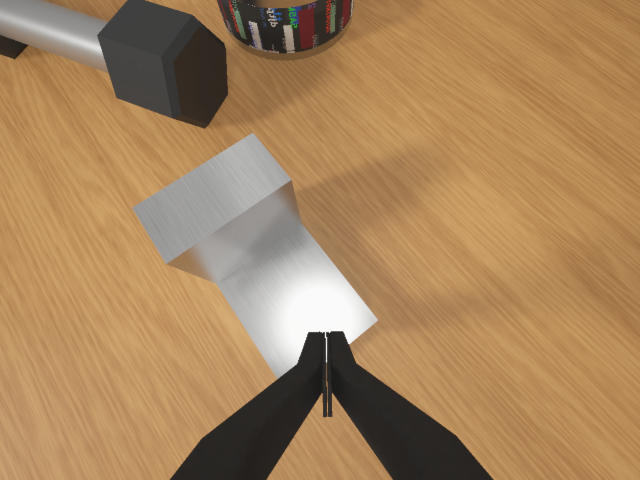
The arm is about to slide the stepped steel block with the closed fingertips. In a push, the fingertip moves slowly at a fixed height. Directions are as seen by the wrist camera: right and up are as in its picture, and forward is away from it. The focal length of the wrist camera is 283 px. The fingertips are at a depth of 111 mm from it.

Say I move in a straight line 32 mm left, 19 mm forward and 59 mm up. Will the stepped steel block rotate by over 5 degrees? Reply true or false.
true
